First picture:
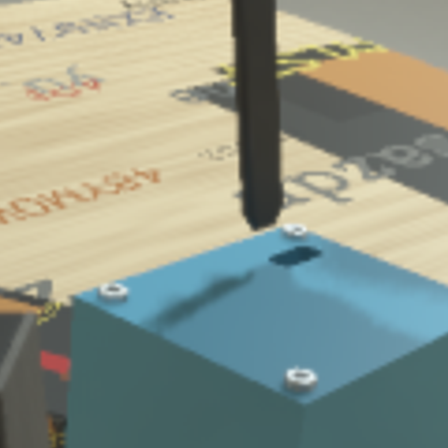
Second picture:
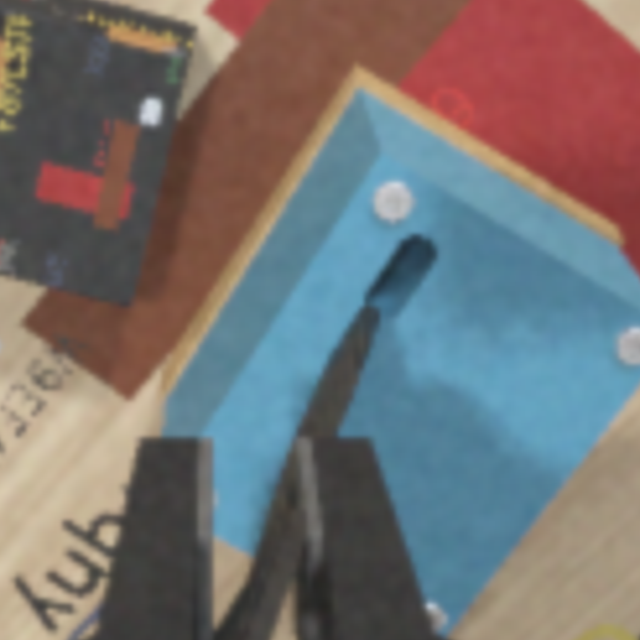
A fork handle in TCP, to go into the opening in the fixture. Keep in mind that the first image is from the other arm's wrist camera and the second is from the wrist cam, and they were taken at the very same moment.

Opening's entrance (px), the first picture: [295, 256]
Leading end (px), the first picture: [263, 227]
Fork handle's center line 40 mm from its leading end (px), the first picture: [254, 37]
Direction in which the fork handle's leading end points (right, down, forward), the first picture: [0.04, 0.93, 0.36]
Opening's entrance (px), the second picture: [399, 278]
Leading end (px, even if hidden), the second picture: [355, 334]
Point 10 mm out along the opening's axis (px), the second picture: [406, 299]
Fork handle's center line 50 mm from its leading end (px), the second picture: [317, 431]
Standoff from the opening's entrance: 7.9 mm
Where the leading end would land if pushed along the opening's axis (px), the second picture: [352, 317]
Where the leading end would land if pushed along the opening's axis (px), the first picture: [259, 260]

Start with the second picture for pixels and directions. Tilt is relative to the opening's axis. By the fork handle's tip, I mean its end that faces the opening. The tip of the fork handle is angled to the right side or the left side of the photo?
It is angled to the right side.

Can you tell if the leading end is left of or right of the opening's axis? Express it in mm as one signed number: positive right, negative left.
-9.0

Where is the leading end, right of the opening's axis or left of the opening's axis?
Left

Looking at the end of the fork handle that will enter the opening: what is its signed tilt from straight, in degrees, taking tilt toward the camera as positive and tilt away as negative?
-8°

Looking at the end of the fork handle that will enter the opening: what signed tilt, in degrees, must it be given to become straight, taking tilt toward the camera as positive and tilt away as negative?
8°

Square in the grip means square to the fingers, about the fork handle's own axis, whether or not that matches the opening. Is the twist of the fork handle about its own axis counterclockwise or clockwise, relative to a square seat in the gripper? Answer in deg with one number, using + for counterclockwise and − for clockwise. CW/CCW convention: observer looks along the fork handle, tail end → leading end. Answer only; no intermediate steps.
-30

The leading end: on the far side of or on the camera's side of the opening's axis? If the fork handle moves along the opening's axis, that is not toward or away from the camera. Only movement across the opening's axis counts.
Far side

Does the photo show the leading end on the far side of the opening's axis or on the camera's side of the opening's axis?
Far side

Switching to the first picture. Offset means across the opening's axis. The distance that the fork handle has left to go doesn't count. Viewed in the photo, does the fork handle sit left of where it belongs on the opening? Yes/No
Yes

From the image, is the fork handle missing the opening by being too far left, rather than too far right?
Yes
